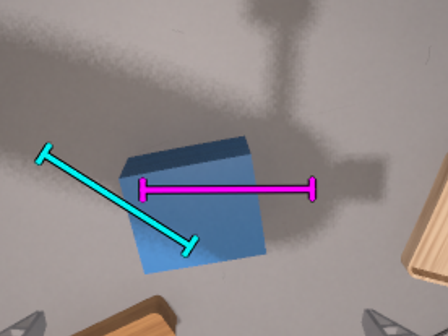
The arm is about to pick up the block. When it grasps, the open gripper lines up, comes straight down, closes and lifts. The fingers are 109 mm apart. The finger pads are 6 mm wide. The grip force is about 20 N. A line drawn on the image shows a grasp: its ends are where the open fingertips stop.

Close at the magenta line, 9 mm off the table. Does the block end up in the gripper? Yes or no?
No
